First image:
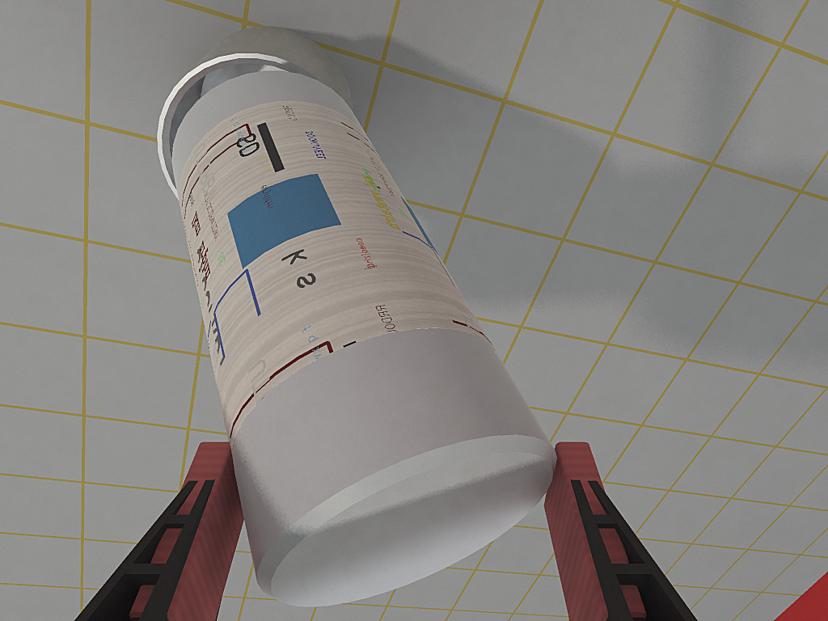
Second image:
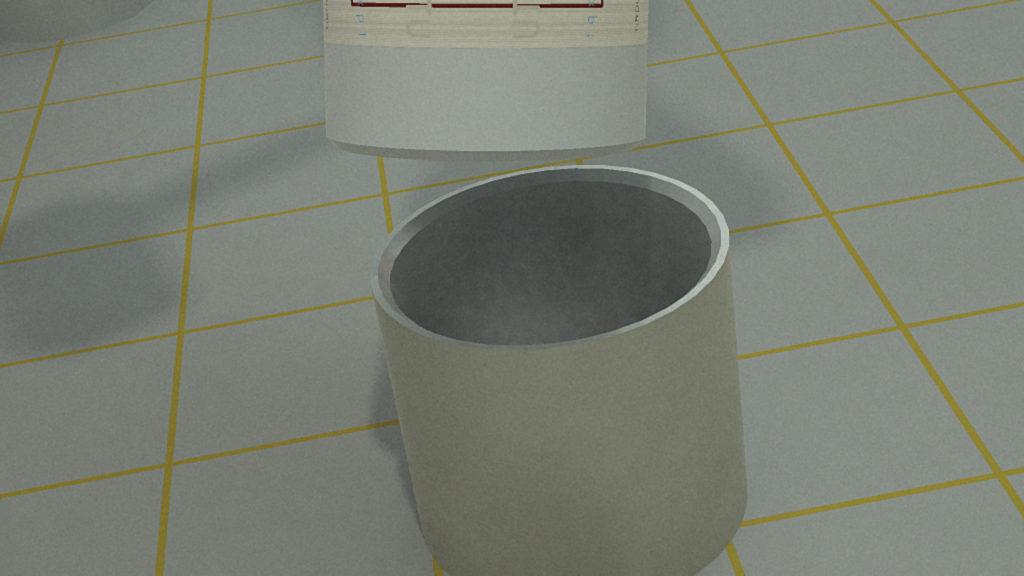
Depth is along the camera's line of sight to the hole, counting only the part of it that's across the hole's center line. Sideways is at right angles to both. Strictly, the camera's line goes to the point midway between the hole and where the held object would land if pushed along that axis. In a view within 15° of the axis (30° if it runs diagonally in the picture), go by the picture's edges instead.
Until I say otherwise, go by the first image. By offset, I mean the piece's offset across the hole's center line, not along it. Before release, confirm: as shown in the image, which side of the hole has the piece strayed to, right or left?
Right
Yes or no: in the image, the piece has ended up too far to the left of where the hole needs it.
No
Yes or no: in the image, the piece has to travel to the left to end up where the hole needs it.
Yes
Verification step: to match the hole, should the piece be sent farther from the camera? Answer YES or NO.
YES
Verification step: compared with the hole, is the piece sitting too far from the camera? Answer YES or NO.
NO
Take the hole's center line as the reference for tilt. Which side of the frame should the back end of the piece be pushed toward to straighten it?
Left
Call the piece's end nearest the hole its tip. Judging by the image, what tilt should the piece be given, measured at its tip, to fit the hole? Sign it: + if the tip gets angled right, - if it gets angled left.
20°
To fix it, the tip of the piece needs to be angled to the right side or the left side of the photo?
It needs to be angled to the right side.
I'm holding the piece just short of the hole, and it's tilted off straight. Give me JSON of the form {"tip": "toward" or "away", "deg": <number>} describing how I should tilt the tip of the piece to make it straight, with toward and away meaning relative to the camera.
{"tip": "away", "deg": 8}
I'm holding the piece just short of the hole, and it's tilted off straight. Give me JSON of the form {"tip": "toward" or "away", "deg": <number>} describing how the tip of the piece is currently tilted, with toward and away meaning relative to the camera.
{"tip": "toward", "deg": 8}
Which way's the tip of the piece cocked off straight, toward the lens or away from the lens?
Toward
